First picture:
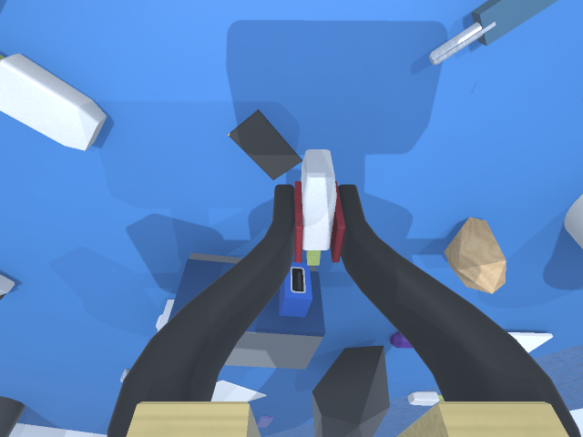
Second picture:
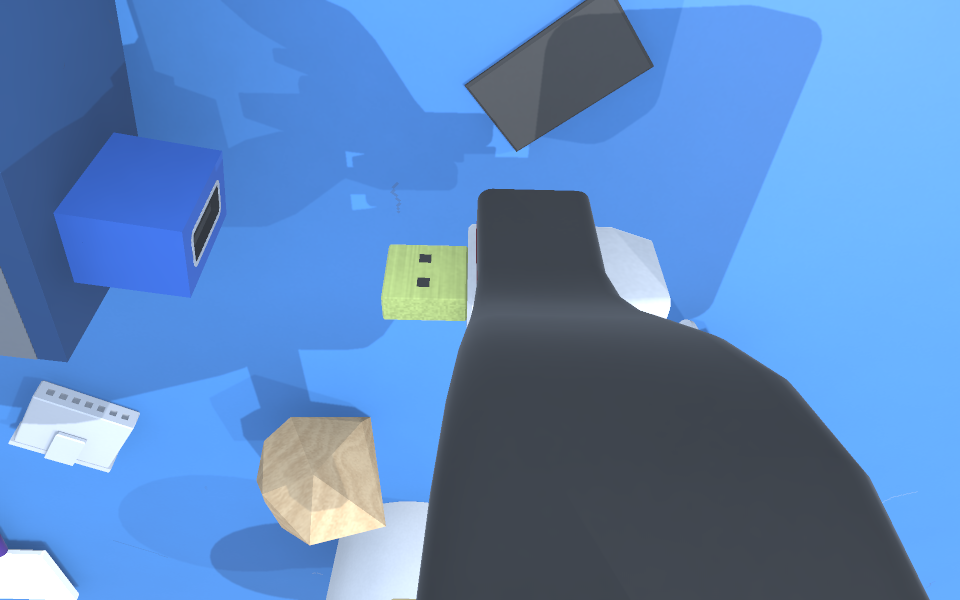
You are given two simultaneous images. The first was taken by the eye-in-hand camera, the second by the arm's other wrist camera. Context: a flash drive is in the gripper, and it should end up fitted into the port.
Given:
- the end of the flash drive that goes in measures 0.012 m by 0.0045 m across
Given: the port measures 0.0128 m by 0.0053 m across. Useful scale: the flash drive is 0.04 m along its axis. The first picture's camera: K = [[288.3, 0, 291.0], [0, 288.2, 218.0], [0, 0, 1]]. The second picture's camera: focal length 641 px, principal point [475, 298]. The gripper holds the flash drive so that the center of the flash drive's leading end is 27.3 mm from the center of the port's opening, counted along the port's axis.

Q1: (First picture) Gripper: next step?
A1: Tilt the flash drive's back end 10° to the right and 4° further from the camera, pivoting on its tip. Move the flash drive 2.1 mm to the left and 6.8 mm further from the camera. Then slide it straight in.

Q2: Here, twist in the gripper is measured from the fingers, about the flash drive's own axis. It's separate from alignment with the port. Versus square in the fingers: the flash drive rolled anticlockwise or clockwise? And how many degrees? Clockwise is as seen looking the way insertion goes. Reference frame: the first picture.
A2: 0°

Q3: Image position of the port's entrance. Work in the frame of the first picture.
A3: [297, 279]

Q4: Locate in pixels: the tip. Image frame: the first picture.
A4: [312, 253]

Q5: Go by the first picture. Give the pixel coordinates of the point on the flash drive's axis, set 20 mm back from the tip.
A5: [315, 214]

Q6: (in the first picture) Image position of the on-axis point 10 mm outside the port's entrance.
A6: [302, 266]

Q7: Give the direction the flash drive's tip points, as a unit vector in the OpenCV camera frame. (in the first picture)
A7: [0.00, 0.73, 0.69]

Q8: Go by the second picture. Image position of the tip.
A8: [386, 280]

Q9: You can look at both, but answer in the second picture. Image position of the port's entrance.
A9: [206, 222]

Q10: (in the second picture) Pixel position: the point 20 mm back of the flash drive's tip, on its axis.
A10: [521, 283]

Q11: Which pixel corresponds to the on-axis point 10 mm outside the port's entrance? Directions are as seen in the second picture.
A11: [275, 232]

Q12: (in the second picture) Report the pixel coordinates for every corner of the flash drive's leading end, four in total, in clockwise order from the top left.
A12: [389, 243], [390, 265], [382, 320], [380, 297]

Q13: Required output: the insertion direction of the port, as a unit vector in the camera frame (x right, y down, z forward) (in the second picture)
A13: [-0.98, -0.14, -0.16]

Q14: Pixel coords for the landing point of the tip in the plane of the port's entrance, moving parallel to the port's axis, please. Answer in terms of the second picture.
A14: [192, 252]

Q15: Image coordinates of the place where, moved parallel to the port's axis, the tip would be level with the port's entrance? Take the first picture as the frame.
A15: [298, 292]

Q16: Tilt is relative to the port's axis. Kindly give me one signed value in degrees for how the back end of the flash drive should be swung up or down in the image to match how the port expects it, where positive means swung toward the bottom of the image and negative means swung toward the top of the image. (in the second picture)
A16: +7°

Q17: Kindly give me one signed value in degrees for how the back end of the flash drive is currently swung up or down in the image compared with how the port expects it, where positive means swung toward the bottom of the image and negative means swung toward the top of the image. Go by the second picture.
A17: -7°
